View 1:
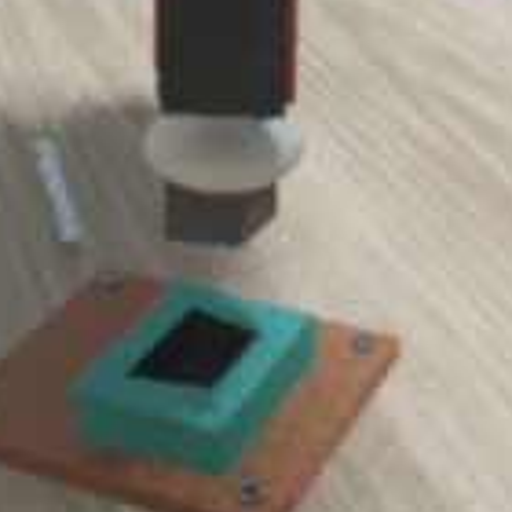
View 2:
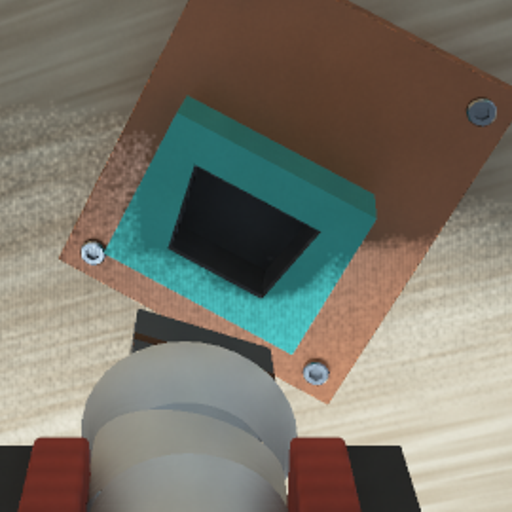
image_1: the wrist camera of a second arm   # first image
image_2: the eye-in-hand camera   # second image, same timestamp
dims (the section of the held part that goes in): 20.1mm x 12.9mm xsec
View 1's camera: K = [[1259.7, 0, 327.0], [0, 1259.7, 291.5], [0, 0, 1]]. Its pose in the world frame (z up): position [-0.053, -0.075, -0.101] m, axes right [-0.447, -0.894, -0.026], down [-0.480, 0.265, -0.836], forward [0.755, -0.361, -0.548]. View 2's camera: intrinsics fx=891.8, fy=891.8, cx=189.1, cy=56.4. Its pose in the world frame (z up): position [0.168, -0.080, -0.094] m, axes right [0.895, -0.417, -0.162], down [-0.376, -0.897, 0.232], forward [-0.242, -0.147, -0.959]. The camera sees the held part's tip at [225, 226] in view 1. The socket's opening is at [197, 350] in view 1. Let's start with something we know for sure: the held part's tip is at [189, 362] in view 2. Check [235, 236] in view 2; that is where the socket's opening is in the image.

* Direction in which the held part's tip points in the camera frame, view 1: [-0.04, 0.91, 0.40]
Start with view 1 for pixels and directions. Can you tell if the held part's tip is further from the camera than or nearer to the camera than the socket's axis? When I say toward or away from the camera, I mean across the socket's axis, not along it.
Nearer
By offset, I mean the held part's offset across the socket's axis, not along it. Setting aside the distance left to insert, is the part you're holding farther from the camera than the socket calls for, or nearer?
Nearer
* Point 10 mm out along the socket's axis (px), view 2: [228, 262]
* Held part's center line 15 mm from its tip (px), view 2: [189, 435]
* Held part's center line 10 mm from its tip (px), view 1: [225, 170]
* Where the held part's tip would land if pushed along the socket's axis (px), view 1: [235, 359]
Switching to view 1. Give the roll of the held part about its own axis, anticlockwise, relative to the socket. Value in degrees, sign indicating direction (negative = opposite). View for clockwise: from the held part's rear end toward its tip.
6.8
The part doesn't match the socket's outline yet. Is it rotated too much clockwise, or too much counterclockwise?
It's rotated too much counterclockwise.
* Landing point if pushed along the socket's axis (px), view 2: [215, 273]
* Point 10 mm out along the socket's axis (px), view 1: [192, 304]
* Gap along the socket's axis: 28 mm
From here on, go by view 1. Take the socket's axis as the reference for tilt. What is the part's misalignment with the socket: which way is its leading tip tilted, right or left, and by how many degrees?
Left, 5.1 degrees
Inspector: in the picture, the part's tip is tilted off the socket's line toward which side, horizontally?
Left
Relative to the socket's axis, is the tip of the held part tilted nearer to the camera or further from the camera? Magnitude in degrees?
Nearer, 8.9 degrees
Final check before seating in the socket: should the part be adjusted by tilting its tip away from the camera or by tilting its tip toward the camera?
It should be adjusted by tilting its tip 8.9° away from the camera.
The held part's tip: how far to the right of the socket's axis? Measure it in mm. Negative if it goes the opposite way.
7
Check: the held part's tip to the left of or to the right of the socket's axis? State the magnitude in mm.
Right, 7 mm
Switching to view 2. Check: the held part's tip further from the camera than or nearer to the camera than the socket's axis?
Further
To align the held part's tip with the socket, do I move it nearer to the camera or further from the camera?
Nearer
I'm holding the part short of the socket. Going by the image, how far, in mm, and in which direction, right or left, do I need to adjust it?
2 mm, right
